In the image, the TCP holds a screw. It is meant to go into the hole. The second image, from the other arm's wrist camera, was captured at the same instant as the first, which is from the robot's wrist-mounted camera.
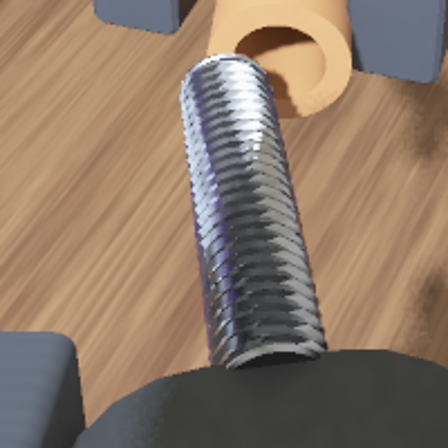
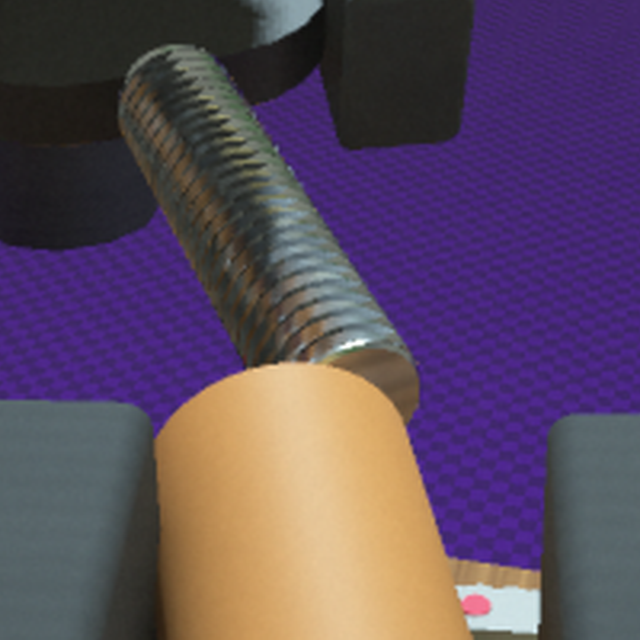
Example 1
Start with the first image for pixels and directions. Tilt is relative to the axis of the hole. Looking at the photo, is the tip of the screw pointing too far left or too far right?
It's pointing too far left.
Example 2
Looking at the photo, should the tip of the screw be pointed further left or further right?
It should be pointed further right.
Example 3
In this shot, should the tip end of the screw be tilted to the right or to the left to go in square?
It should be tilted to the right.
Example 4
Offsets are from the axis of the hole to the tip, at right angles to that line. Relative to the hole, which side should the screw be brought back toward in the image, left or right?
Right
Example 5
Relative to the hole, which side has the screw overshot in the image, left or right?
Left
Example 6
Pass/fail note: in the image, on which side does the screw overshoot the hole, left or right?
Left
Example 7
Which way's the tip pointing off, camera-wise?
Away from the camera.
